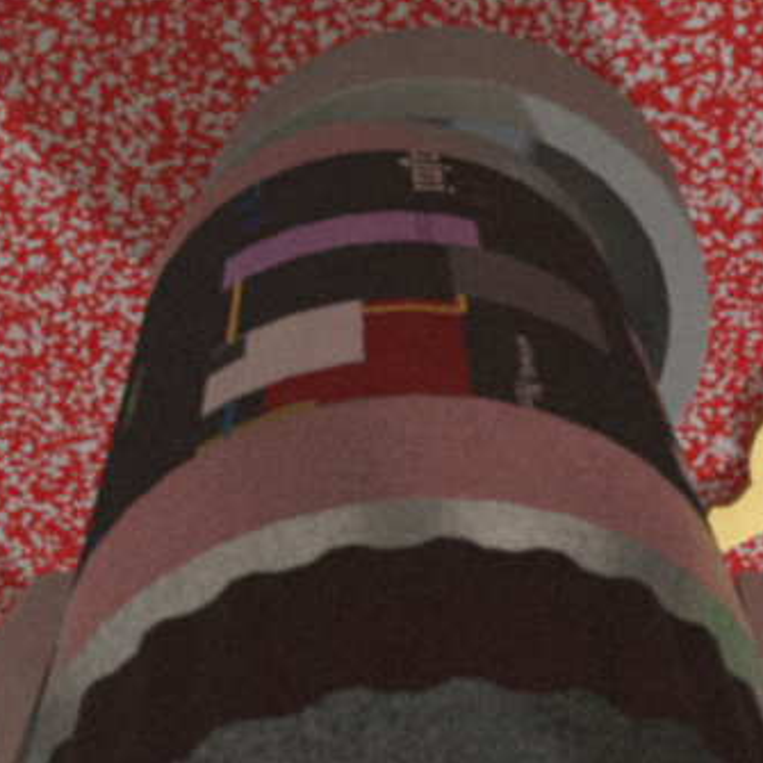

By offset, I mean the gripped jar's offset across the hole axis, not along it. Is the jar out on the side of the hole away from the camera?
No
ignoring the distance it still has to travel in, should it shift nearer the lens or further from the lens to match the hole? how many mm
further from the lens, 1.5 mm
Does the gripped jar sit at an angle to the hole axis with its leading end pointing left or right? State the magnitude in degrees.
left, 6.0 degrees
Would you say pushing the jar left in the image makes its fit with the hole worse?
Yes
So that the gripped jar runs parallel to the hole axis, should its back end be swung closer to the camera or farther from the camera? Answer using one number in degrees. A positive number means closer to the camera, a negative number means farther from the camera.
-0.8
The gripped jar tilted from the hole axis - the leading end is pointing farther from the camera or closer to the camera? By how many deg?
farther, 0.8 degrees
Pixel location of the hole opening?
(439, 332)
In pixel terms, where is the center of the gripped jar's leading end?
(385, 328)
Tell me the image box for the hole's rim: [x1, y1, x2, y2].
[208, 118, 670, 516]
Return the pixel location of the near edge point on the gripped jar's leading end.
(404, 130)
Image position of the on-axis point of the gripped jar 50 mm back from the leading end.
(404, 636)
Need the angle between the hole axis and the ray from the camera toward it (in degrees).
31.3 degrees
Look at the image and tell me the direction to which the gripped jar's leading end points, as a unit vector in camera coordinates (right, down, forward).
[-0.11, -0.44, 0.89]
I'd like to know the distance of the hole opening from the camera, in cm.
15.9 cm
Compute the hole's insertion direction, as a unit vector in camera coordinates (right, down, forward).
[0.00, -0.44, 0.90]
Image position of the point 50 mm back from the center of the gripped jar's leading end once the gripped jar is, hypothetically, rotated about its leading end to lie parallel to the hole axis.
(340, 639)
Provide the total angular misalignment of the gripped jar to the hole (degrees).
6.1 degrees
